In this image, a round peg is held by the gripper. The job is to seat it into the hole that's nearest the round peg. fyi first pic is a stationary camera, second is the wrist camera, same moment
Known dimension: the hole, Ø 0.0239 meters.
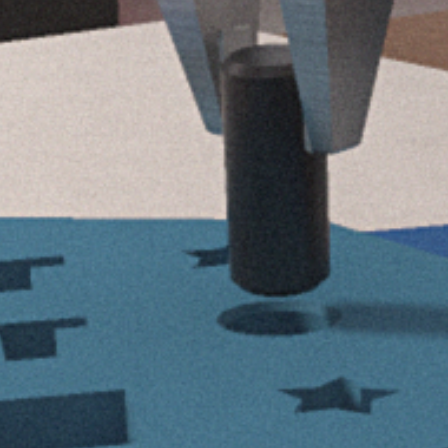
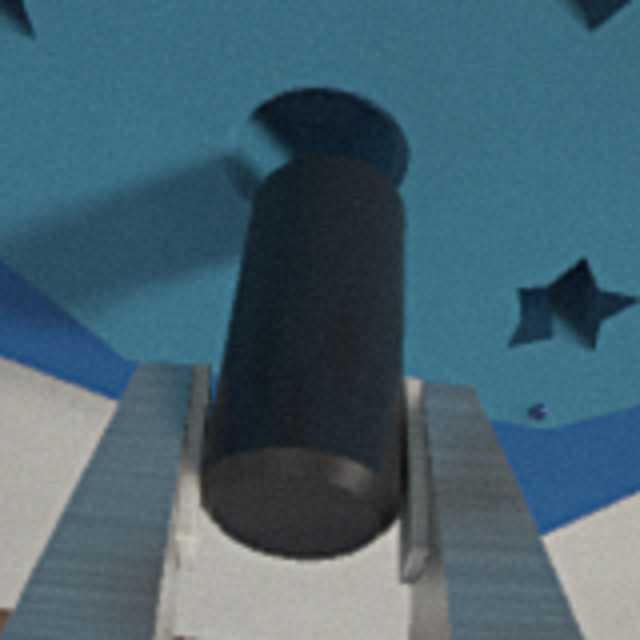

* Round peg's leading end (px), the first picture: [280, 281]
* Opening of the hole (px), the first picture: [278, 317]
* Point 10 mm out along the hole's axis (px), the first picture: [277, 274]
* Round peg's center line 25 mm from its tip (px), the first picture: [276, 176]
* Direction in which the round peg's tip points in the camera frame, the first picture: [0.09, 0.91, 0.40]
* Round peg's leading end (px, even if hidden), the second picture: [329, 208]
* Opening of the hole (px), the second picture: [315, 159]
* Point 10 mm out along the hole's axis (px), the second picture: [314, 205]
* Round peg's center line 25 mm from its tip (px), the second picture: [316, 334]
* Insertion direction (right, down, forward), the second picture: [0.05, -0.86, 0.51]
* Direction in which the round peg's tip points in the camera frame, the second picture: [0.11, -0.81, 0.57]
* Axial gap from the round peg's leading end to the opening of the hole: 0.007 m
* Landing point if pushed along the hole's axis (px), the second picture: [330, 175]
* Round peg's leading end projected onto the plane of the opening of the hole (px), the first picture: [281, 312]
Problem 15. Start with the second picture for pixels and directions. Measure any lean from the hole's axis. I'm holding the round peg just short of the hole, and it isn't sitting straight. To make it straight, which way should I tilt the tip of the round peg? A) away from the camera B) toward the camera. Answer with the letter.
B
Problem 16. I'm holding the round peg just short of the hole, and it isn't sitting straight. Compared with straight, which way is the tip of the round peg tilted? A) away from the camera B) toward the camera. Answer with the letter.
A
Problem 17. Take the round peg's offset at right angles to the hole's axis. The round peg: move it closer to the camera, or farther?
Closer
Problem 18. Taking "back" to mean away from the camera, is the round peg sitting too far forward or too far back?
too far back
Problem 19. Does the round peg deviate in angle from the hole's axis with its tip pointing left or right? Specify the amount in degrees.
3° right
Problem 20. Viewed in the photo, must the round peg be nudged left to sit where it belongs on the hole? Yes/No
Yes
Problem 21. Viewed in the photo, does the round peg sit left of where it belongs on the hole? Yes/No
No
